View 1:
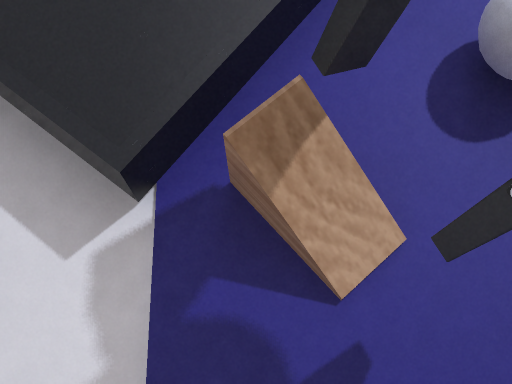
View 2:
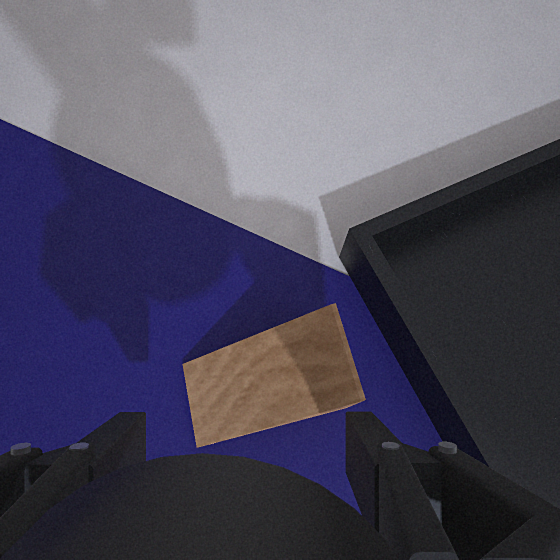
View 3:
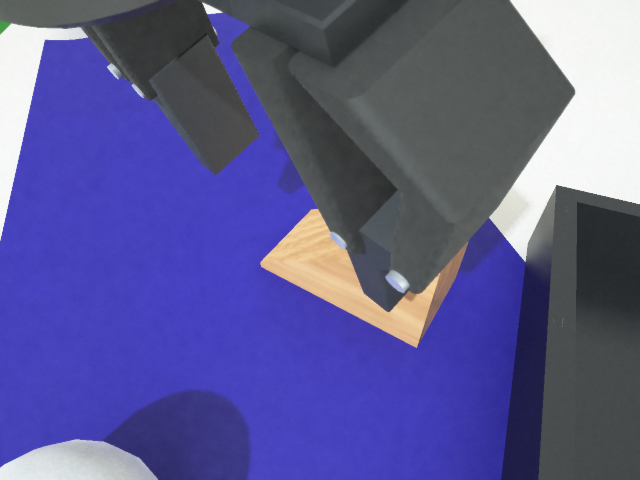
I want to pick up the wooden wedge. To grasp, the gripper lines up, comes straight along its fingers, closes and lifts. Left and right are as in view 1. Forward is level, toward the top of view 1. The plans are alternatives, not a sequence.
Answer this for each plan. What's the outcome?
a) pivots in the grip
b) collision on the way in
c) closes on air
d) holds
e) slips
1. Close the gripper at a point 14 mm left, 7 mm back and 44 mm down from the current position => b
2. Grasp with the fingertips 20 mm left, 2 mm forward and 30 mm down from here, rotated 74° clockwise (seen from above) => d
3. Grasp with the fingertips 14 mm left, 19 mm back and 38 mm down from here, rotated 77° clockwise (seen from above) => d
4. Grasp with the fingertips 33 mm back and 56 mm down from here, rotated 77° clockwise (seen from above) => b
